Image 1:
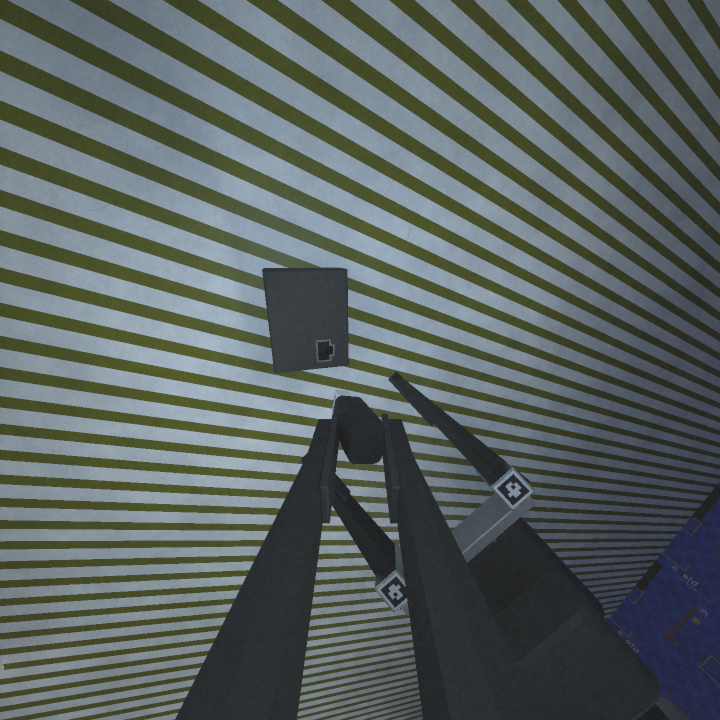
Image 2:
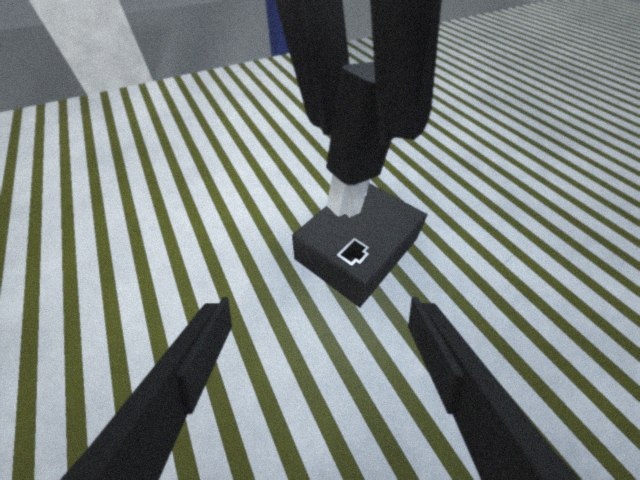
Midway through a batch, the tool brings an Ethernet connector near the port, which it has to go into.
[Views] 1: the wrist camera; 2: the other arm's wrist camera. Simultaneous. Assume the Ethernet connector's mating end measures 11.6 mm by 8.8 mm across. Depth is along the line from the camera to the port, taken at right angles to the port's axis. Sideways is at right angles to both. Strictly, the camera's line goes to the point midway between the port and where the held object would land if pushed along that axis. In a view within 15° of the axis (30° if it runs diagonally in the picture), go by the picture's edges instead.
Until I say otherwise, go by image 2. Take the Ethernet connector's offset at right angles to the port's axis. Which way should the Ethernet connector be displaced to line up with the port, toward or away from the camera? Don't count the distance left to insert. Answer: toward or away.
away

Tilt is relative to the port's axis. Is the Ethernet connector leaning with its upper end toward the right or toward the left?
Its upper end is leaning toward the right.

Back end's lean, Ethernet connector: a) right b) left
a

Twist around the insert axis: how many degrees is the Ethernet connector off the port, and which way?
13°, clockwise

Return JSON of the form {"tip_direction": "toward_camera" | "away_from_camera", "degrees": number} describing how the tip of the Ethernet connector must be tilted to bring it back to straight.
{"tip_direction": "away_from_camera", "degrees": 7}

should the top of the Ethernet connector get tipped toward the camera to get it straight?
yes

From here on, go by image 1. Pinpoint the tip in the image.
(339, 401)

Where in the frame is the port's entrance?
(323, 350)

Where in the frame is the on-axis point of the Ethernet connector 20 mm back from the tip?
(350, 416)

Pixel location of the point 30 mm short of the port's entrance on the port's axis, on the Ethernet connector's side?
(332, 368)

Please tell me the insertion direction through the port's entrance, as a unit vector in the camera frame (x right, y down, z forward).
[-0.28, -0.34, 0.90]

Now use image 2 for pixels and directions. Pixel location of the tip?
(344, 206)

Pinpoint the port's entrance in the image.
(353, 251)

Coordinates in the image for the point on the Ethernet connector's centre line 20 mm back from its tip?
(356, 157)

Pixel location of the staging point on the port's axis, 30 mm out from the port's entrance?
(360, 209)

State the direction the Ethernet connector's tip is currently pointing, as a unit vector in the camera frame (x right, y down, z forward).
[-0.12, 0.68, 0.72]

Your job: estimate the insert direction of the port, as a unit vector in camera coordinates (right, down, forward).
[-0.01, 0.61, 0.79]

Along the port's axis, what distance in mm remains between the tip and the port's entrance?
42.1 mm

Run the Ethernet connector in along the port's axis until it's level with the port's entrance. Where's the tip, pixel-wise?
(338, 269)

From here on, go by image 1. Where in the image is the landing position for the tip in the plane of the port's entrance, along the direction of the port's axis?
(325, 370)
